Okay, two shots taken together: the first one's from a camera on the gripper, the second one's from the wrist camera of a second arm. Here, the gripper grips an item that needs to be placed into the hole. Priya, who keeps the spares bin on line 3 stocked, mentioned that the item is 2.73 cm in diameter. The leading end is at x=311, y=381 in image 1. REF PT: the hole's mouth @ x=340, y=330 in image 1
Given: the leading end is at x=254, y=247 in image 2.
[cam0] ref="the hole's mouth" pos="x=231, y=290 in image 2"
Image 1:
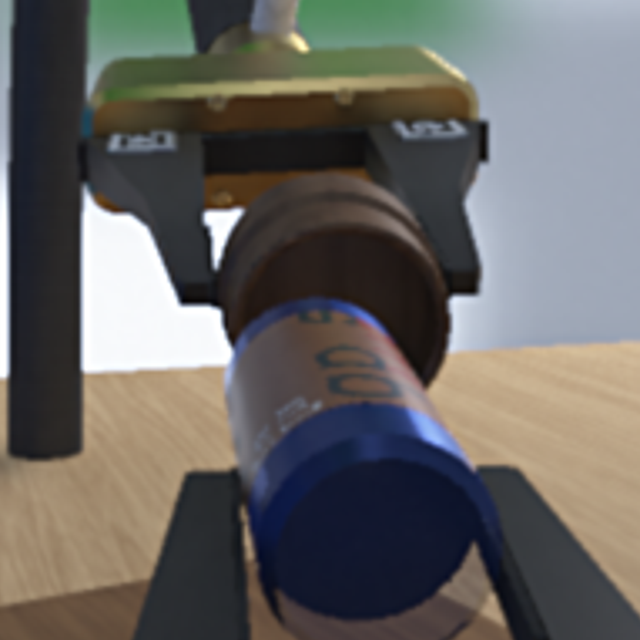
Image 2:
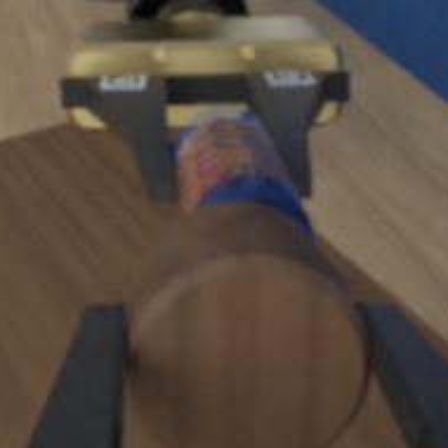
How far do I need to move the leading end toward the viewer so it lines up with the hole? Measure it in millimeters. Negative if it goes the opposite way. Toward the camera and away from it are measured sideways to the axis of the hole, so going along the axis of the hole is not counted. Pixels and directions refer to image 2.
+2.0
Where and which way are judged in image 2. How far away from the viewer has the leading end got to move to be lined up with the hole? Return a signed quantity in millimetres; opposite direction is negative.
-2.0
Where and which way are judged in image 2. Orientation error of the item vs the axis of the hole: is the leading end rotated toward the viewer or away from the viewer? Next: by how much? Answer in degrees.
4 degrees away
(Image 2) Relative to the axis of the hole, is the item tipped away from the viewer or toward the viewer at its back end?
toward
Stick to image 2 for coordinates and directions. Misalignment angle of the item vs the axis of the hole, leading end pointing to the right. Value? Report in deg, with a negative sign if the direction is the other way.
+1
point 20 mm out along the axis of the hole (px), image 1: x=356, y=376
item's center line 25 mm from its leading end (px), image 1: x=336, y=444
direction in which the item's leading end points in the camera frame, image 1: [-0.05, -0.18, 0.98]
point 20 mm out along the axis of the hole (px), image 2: x=222, y=247
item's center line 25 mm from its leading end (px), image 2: x=237, y=198
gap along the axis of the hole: 20.5 mm
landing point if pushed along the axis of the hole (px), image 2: x=267, y=291
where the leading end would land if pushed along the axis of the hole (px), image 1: x=299, y=333
